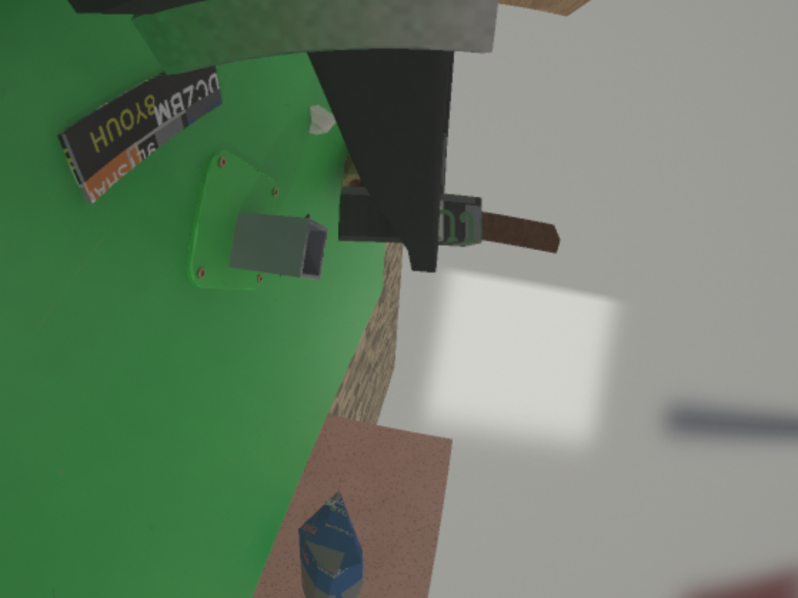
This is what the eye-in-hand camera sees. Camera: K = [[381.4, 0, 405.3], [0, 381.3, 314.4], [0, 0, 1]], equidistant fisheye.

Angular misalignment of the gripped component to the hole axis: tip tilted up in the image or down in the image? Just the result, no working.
Down
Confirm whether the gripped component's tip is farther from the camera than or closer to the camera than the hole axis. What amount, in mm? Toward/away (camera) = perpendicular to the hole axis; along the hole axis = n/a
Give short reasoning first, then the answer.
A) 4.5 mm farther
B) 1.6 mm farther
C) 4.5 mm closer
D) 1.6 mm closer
Tip at (340, 215), hole at (315, 251)
Gap along the axis ≈ 9.8 mm
Pushed straight in, it lands at (316, 212)
Its miss has a component of 4.2 px closer to the camera
Scale that way ≈ 0.94 px/mm
Offset = 4.2 / 0.94 = 4.5 mm
Answer: C
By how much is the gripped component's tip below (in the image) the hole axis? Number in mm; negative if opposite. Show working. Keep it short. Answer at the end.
Tip at (340, 215), hole at (315, 251)
Gap along the axis ≈ 9.8 mm
Pushed straight in, it lands at (316, 212)
Its miss has a component of 38.5 px up in the image
Scale that way ≈ 2.57 px/mm
Offset = 38.5 / 2.57 = 15.0 mm
Answer: -15.0
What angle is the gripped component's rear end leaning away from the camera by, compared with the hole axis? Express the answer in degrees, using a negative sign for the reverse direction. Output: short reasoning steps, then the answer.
If it were straight, the gripped component would be seen about 72° from end-on
It's seen about 93° from end-on
Its rear end leans 93 - 72 = 21° farther from the camera, so its tip points closer to the camera
Answer: 21
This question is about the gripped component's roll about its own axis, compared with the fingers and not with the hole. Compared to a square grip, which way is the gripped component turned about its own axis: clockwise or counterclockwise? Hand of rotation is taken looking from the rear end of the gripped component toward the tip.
Counterclockwise
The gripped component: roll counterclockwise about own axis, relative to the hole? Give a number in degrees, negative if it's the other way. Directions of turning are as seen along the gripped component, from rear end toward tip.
1
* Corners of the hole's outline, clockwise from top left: (310, 224), (326, 232), (319, 275), (302, 273)
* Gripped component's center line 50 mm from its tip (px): (465, 222)
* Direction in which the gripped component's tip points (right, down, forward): [-0.97, 0.00, -0.23]
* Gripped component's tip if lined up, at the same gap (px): (338, 254)
